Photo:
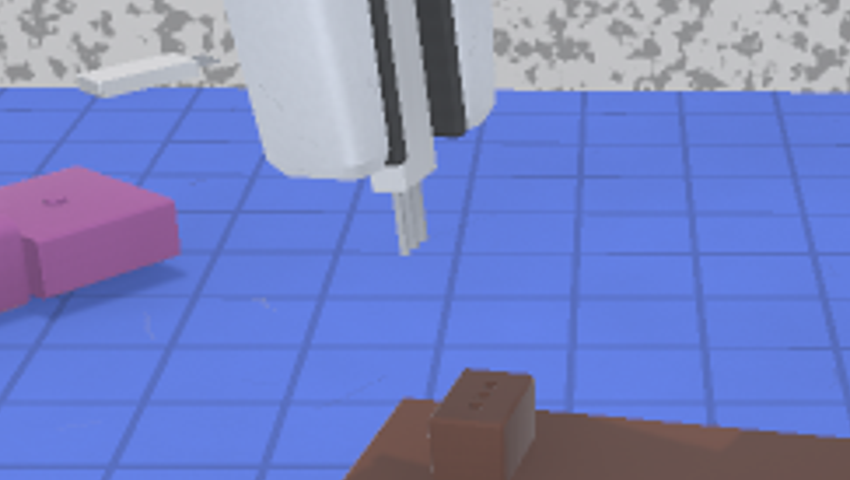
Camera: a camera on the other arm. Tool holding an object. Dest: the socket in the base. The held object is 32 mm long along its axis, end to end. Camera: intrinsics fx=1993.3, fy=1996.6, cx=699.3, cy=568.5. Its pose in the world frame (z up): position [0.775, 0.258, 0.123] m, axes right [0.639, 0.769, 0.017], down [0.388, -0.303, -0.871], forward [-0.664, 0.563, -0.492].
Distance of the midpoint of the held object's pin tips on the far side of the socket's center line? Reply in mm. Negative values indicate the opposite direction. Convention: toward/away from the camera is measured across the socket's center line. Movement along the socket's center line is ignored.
+11.3

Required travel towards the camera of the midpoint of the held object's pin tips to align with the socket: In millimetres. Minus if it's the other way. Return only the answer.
+11.3

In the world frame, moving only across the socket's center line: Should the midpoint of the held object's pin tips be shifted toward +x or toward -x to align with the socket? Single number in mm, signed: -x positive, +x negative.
-12.7

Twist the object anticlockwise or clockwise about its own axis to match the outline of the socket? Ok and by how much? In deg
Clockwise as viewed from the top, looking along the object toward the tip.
Can't tell exactly from this view: probably between 7° clockwise and 22° anticlockwise. A closer look or another angle would help.

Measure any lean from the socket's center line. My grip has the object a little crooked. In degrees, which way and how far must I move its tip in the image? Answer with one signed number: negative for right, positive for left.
5°

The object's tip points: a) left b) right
b

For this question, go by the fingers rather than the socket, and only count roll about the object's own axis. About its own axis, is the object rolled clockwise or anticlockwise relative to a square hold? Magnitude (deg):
Can't tell exactly from this view: probably between 3° clockwise and 25° anticlockwise. I'd look again from closer, or from another side.

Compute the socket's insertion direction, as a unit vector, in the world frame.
[0.00, 0.00, -1.00]

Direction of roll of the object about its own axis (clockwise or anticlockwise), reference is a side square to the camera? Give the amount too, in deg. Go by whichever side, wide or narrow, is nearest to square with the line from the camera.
Hard to tell from this view: probably between 31° clockwise and 2° clockwise. A closer look or another angle would help.

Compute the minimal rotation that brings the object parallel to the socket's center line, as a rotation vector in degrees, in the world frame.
[-2, 6, 0]

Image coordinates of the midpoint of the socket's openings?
[482, 395]

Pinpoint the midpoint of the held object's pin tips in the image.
[414, 247]

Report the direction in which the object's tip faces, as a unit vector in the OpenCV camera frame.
[0.07, 0.90, 0.43]

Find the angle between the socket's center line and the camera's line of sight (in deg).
66°

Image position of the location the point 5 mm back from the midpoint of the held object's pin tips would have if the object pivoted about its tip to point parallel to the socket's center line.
[412, 199]

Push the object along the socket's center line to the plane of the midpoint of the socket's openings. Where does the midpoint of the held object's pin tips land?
[420, 352]

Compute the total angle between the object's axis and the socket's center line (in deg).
6°
